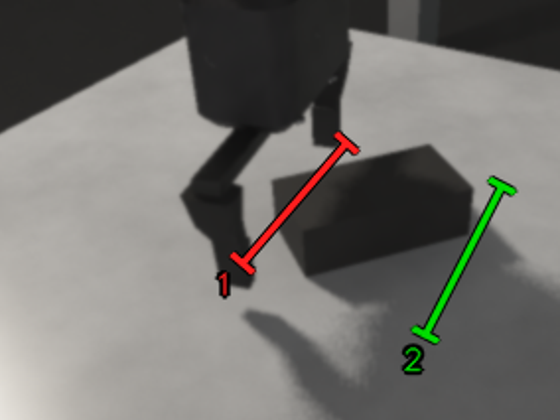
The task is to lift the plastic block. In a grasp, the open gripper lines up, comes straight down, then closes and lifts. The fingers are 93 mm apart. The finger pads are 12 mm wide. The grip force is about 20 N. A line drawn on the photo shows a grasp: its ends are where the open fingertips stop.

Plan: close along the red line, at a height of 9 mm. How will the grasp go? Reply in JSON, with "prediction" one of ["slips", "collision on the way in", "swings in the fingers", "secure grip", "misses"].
{"prediction": "slips"}
